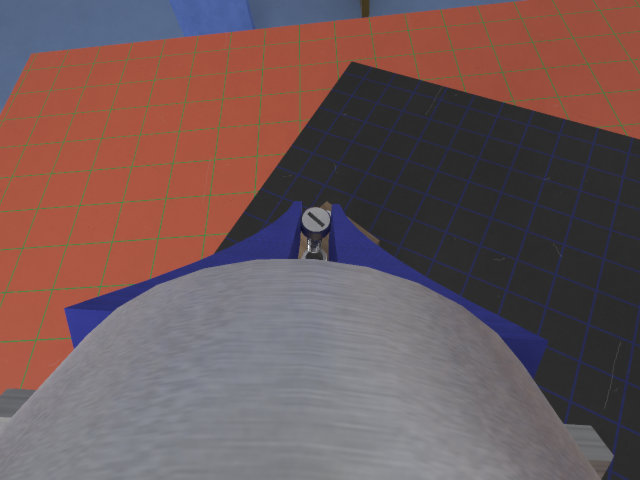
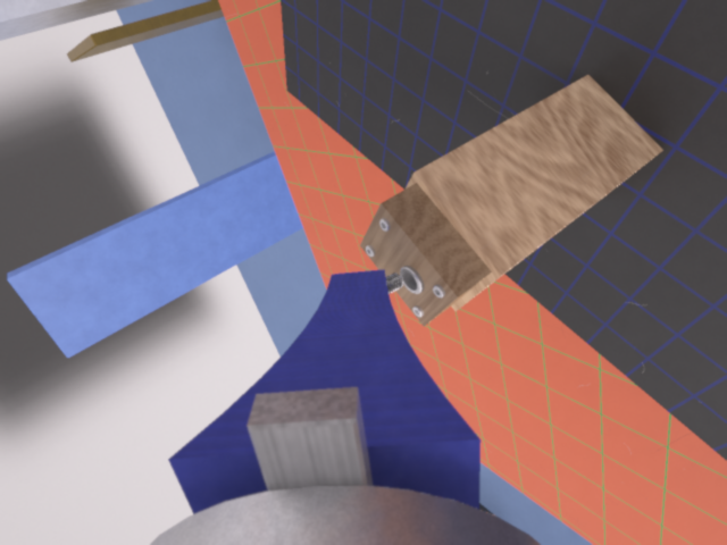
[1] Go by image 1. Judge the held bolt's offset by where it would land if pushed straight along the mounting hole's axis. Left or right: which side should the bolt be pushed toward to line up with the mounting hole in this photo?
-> left
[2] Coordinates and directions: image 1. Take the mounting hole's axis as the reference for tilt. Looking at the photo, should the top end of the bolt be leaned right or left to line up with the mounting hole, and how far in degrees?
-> Left, 8°
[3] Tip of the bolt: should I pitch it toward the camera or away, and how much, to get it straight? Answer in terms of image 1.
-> Toward, 2°
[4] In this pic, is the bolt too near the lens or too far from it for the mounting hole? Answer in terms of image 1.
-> Too far
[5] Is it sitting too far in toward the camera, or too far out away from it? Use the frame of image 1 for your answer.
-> Too far out away from it
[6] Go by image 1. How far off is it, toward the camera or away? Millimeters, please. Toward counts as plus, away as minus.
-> -4 mm
